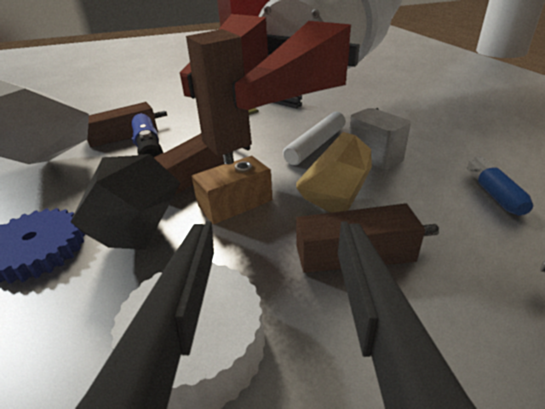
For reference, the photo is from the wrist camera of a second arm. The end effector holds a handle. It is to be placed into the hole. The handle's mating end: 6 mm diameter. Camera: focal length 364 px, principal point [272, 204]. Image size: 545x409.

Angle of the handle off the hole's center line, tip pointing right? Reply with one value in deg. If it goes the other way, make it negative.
0.2
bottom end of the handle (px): [229, 162]
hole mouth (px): [243, 165]
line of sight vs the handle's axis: 58.7 degrees
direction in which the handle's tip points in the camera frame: [0.04, 0.78, 0.62]
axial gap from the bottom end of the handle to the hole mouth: 2 mm
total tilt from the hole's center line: 2.7 degrees
